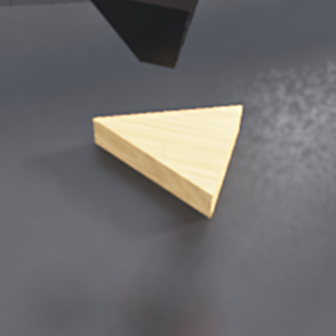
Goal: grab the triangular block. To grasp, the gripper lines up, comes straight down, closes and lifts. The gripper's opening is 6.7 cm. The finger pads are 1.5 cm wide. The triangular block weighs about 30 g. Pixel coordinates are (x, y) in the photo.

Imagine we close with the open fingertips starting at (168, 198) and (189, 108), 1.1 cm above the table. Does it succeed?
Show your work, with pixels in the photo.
Way in: clear.
The fingers overlap it by 0.8 cm from their tips.
Width at the pads: 5.0 cm
Once gripped, the pads press on it about 25° from head-on.
Weight: about 30 g
Center of mass: (181, 150), 0.1 cm horizontally from the middle of where it's gripped
The pads can hold that.
Answer: Yes.
